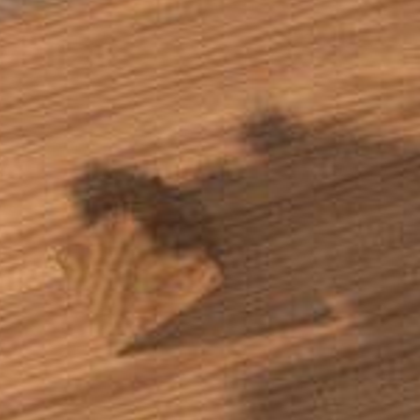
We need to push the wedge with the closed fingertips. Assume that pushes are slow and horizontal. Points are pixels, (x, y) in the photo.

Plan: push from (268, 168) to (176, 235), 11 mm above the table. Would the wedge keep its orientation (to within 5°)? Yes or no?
Yes

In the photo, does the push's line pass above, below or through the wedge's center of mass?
Through it

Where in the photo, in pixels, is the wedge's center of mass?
(152, 257)
